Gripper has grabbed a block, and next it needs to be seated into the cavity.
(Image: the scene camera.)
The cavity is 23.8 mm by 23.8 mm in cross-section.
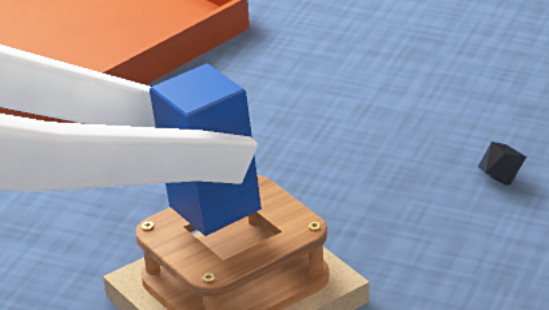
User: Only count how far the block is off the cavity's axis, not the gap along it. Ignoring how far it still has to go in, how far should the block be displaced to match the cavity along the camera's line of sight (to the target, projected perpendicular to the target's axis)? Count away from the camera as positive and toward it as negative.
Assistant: -2.0 mm
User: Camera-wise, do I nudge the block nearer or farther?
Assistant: nearer
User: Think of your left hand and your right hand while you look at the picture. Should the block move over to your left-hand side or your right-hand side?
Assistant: It should move over to the right-hand side.
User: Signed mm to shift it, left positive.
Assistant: -5.0 mm
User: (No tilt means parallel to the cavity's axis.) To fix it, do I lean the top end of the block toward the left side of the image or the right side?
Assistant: Right side
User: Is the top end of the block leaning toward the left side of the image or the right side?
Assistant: Left side
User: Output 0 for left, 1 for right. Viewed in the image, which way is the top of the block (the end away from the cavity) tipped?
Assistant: 0
